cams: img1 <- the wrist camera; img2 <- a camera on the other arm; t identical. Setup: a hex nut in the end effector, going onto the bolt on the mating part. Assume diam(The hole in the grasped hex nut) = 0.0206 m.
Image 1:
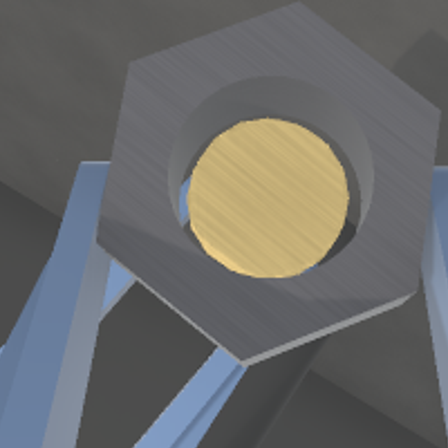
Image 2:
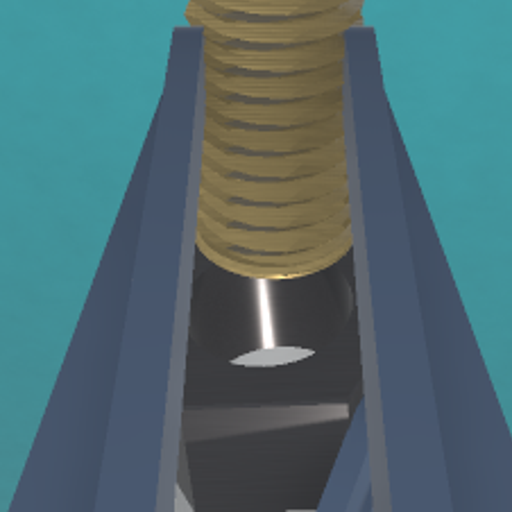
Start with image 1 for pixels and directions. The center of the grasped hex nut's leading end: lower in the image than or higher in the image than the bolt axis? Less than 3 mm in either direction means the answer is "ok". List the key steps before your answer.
Leading end at (270, 202), bolt at (268, 197)
Gap along the axis ≈ 9.7 mm
Pushed straight on, it lands at (268, 207)
Its miss has a component of 9.6 px toward the bottom of the picture
Scale that way ≈ 8.29 px/mm
Offset = 9.6 / 8.29 = 1.2 mm
Answer: ok

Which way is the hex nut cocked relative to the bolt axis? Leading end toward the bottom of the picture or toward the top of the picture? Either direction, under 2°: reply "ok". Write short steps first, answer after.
Leading end at (270, 202)
10 mm back along its center line: (271, 187)
If it were straight, that would be at (272, 197)
The difference has a component of 10.1 px toward the top of the picture
At about 9.5 px/mm, that's 10.1 / 9.5 = 1.1 mm
Its back end leans asin(1.1 / 10) = 6° that way, so its leading end points toward the bottom of the picture
Answer: down
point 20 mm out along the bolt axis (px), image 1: (272, 186)
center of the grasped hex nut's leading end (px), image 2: (267, 303)
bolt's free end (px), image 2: (274, 231)
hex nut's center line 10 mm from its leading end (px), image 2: (273, 364)
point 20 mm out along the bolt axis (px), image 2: (273, 366)
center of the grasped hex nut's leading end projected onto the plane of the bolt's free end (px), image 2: (267, 236)
